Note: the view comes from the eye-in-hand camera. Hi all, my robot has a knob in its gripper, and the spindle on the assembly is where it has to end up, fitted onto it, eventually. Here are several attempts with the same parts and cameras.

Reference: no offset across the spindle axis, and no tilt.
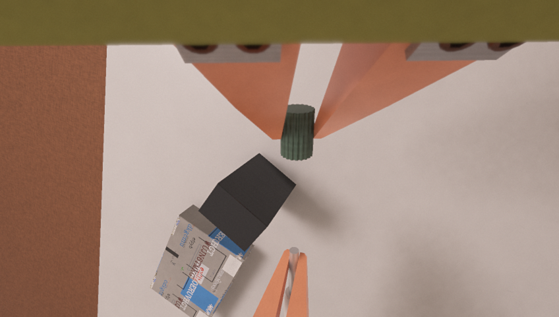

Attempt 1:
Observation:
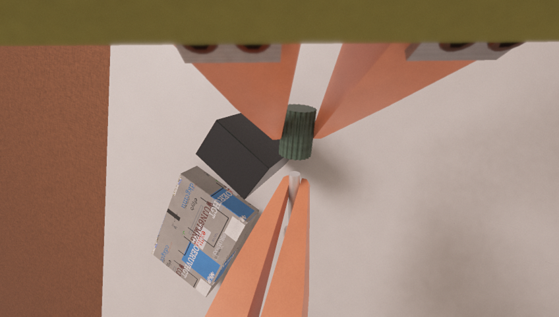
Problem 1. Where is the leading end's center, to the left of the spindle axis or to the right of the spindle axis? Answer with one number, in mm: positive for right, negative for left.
0.0
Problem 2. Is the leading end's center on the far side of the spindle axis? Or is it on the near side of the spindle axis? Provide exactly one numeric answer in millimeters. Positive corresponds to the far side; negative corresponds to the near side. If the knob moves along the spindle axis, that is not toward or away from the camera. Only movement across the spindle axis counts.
1.2
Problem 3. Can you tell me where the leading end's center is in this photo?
(294, 153)
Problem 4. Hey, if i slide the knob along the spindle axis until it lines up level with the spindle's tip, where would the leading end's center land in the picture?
(294, 172)

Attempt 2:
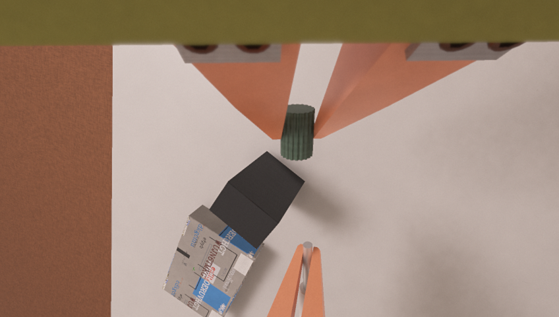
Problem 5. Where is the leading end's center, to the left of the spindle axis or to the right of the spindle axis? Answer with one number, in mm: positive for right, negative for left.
-5.9
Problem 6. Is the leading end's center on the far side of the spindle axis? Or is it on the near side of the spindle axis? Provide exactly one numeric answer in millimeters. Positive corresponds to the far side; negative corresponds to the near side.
-2.0
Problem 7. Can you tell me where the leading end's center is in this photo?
(296, 153)
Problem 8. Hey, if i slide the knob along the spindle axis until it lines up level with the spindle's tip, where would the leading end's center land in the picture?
(297, 247)

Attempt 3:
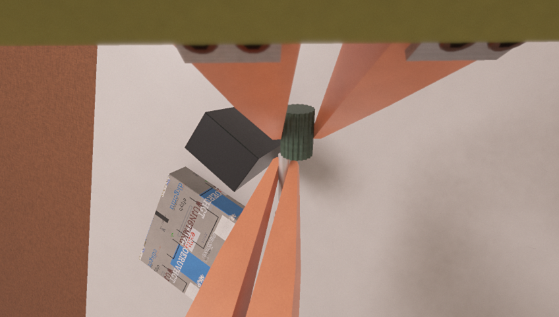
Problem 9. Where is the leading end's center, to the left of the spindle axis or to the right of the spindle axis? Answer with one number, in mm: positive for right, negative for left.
6.5
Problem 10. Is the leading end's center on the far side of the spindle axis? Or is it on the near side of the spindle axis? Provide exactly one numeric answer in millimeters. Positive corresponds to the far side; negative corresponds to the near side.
-4.7
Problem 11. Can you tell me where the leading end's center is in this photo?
(296, 153)
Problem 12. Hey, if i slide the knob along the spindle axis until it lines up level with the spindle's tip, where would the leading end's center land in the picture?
(296, 158)

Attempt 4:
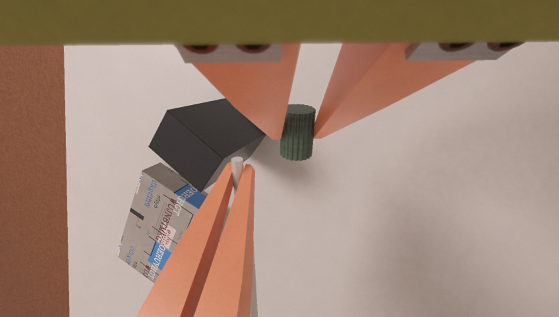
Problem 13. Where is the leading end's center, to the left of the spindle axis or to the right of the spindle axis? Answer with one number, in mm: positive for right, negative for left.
29.6
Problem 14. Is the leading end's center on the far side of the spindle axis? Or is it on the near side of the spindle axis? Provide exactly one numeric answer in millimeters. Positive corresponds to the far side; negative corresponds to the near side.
1.6
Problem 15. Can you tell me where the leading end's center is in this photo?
(295, 153)
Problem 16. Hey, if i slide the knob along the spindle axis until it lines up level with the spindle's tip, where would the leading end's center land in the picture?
(295, 156)

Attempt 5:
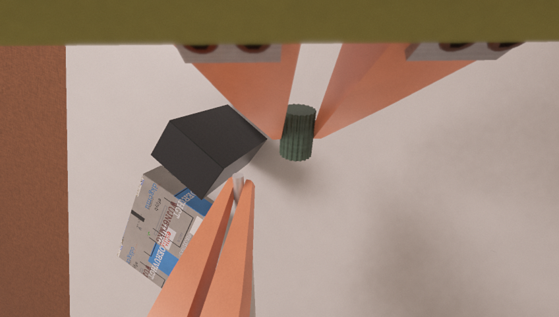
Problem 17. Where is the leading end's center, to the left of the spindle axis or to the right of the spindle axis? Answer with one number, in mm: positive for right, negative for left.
29.6
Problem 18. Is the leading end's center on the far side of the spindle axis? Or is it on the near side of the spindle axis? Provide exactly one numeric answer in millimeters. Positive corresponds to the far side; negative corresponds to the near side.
0.2
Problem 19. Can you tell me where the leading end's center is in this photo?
(295, 153)
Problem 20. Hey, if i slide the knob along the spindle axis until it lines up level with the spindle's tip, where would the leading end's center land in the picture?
(294, 174)

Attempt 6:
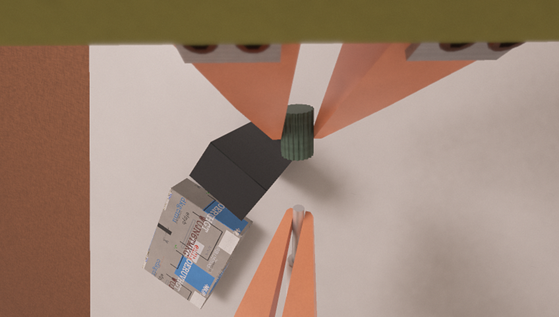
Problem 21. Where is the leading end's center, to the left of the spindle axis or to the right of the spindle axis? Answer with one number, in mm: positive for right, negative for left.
-1.4
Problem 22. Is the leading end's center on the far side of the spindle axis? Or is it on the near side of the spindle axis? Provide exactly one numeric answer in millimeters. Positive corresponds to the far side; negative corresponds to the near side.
11.8
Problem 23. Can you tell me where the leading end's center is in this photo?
(297, 153)
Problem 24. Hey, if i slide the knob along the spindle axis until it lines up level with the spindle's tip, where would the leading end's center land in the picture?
(296, 194)
